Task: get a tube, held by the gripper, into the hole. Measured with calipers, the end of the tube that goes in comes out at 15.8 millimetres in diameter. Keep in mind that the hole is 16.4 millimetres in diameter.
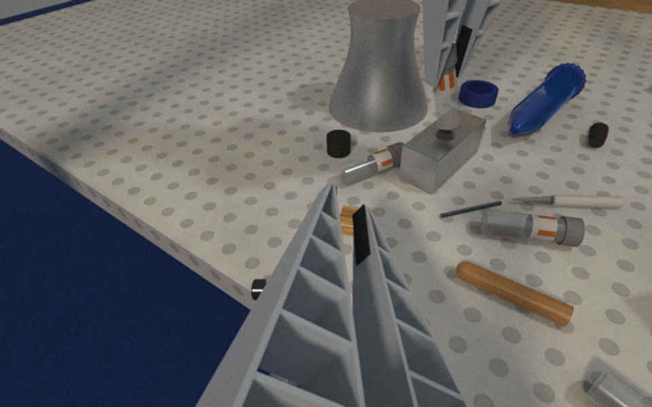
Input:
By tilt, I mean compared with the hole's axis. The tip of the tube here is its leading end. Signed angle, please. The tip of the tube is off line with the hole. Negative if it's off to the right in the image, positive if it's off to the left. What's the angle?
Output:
-15°

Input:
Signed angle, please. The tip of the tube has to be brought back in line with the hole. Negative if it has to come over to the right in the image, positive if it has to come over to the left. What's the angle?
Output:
15°
